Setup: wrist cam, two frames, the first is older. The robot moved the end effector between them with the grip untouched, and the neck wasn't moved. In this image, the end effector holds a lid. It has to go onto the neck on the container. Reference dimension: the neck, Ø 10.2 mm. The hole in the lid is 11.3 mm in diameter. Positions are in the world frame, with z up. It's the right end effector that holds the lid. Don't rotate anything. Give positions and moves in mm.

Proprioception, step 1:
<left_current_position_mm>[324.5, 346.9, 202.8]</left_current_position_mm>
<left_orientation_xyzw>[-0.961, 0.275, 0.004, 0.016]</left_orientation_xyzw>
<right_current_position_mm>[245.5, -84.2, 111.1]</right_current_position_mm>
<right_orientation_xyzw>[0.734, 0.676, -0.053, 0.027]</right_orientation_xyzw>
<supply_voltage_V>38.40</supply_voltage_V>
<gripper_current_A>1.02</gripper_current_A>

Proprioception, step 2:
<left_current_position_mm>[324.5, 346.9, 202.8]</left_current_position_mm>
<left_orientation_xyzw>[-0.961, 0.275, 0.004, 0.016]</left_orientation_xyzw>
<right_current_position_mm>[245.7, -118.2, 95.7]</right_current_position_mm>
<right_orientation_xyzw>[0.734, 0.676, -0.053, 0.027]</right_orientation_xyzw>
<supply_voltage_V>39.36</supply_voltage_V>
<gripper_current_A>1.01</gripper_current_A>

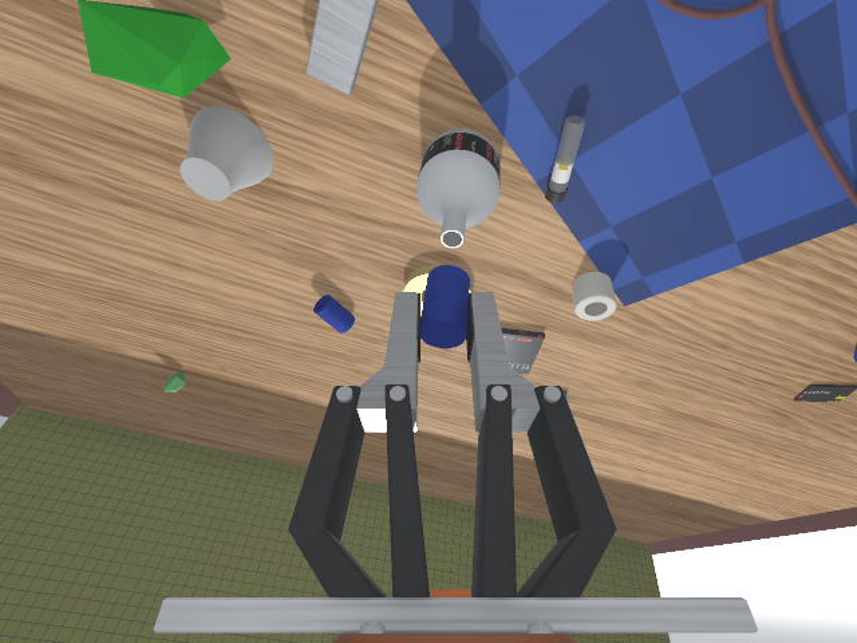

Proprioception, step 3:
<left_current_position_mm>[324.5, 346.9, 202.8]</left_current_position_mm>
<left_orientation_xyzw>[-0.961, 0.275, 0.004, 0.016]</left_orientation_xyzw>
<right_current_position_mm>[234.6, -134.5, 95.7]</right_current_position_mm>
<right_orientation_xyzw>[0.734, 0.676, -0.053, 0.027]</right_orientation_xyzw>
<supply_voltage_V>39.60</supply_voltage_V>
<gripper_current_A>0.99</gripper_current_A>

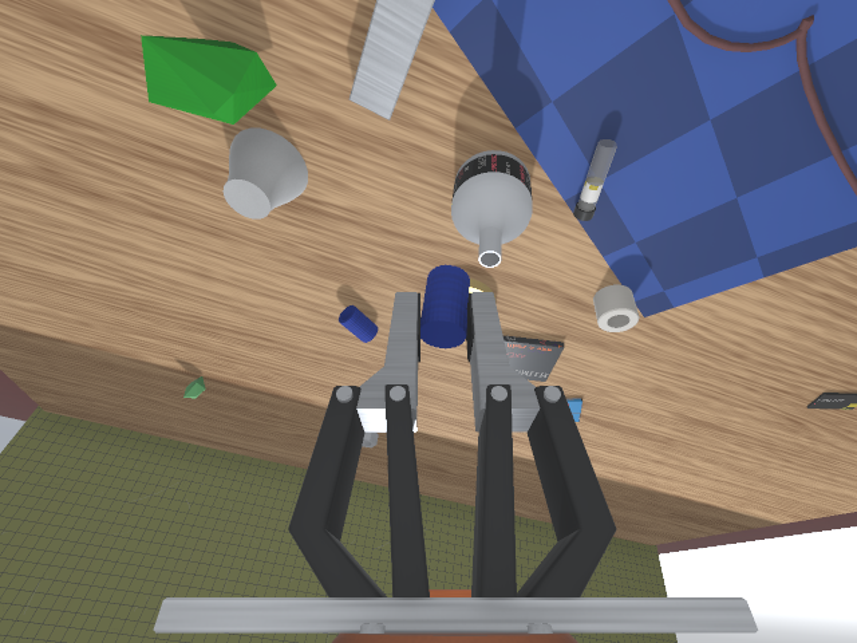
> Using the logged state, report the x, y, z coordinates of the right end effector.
[234.6, -134.5, 95.7]

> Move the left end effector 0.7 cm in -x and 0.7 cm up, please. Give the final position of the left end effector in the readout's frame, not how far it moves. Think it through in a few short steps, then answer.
Now at [324.5, 346.9, 202.8]
Move by [-7.0, 0.0, 7.0]
x: 324.5 - 7.0 = 317.5
y: 346.9 + 0.0 = 346.9
z: 202.8 + 7.0 = 209.8
=> [317.5, 346.9, 209.8]
